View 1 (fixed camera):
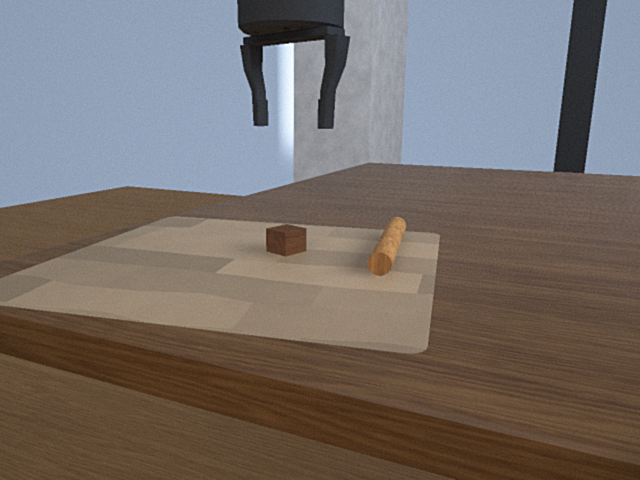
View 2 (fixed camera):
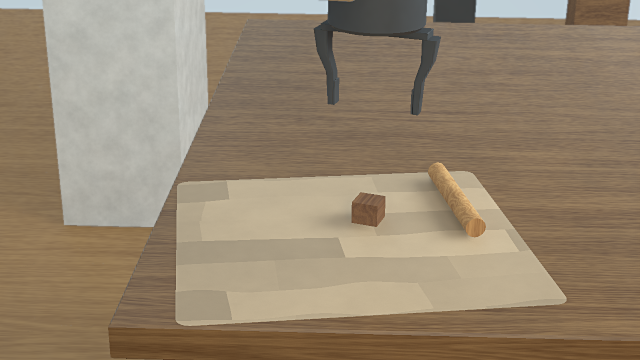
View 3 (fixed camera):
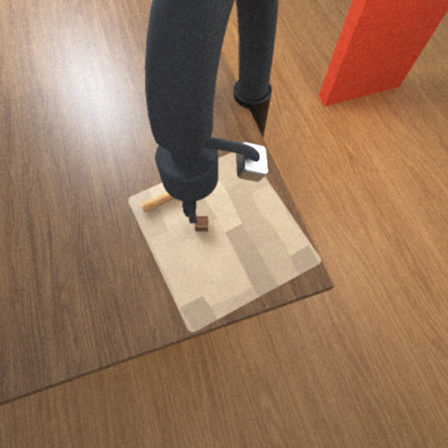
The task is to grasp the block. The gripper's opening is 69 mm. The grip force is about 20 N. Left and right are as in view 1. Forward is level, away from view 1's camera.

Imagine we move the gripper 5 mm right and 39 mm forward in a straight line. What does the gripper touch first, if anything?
Nothing
